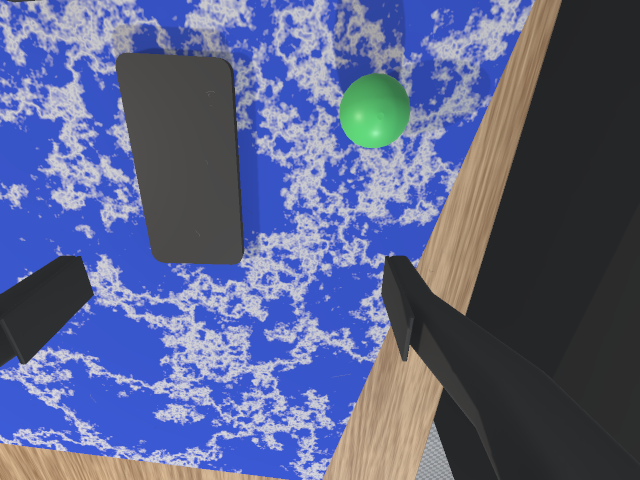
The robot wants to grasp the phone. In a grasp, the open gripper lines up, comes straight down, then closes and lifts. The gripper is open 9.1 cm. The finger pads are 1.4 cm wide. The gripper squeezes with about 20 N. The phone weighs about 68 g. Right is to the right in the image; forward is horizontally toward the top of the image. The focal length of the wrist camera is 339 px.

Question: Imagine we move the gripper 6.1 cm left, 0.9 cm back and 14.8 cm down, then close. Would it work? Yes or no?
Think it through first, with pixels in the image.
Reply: Open fingertips: [127, 175] and [257, 176]
Their height above the table: 0.3 cm
Way in: clear.
The fingers overlap it by 0.6 cm from their tips.
Width at the pads: 6.9 cm
Once gripped, the pads press on it head-on.
Weight: about 68 g
Center of mass: [188, 171], 0.3 cm horizontally from the middle of where it's gripped
The pads can hold that.
Answer: Yes
